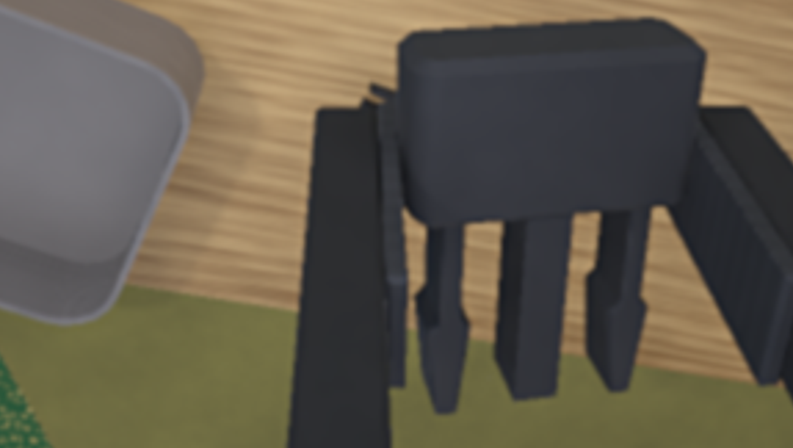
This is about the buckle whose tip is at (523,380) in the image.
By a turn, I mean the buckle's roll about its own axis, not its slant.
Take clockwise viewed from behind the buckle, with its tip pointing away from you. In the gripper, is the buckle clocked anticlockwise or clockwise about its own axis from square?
anticlockwise
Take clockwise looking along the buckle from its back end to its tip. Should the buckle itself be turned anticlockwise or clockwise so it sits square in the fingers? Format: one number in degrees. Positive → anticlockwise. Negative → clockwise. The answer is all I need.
-9
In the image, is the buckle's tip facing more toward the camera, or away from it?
away
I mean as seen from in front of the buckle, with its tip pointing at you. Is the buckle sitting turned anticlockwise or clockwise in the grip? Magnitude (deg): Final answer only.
9 degrees clockwise
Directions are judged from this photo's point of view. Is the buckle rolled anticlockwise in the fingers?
yes
